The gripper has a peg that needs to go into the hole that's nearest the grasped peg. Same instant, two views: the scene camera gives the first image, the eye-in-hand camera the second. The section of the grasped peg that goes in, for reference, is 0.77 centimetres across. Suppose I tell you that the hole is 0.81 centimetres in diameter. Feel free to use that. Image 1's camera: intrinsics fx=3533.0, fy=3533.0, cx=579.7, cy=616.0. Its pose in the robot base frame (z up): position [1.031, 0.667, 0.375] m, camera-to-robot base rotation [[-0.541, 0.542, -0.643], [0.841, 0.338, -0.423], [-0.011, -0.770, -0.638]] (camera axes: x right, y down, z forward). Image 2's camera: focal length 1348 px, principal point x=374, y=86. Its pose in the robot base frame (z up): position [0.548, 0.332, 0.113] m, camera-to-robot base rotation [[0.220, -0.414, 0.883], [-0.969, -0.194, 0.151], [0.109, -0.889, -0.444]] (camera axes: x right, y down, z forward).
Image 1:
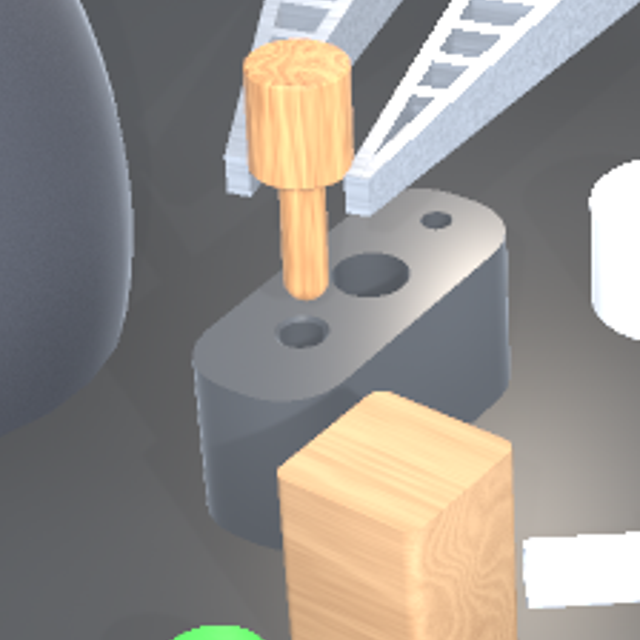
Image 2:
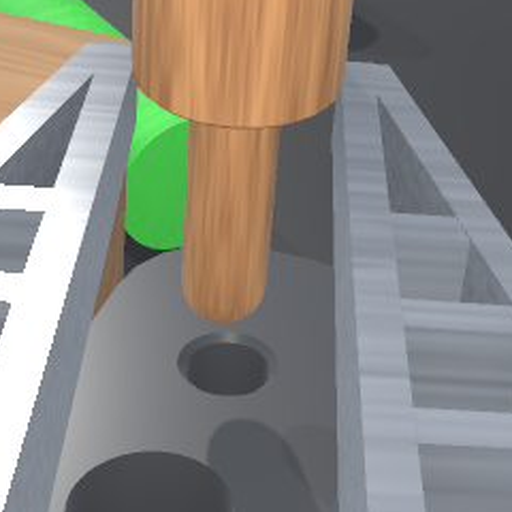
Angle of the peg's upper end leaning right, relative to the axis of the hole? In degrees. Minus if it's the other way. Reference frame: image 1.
1
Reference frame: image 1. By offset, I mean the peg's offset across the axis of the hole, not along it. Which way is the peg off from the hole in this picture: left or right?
right
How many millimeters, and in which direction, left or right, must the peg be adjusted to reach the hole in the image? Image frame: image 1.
1.3 mm, left
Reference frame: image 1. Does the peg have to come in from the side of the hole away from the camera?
Yes
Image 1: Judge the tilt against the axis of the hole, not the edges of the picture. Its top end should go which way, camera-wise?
Toward the camera.
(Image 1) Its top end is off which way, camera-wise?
Away from the camera.
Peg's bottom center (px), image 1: x=306, y=297
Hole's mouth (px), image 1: x=302, y=331
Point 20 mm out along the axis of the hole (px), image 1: x=294, y=232
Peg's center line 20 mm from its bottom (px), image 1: x=302, y=192
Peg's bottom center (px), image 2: x=221, y=312
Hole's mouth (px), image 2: x=228, y=362
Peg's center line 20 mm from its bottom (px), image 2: x=234, y=128
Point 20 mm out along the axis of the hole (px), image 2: x=241, y=181
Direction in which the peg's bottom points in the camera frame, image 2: [-0.11, 0.86, 0.50]
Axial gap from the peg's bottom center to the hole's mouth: 6.5 mm
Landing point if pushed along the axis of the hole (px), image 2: x=217, y=369
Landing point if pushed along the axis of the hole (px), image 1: x=309, y=329
